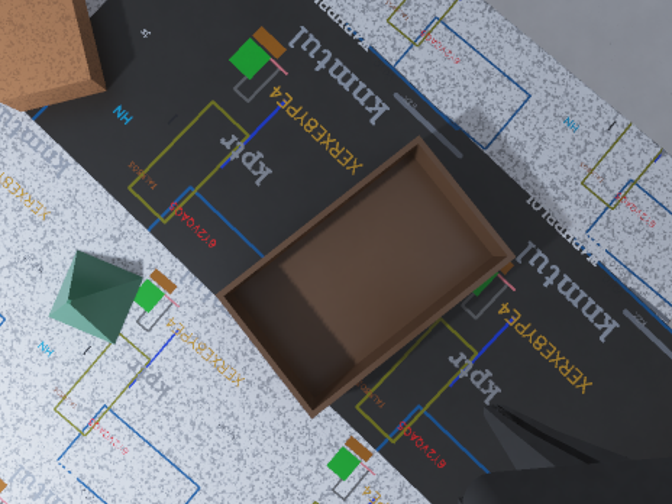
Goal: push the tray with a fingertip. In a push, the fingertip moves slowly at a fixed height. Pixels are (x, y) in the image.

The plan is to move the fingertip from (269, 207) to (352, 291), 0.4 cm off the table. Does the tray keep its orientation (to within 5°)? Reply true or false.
false
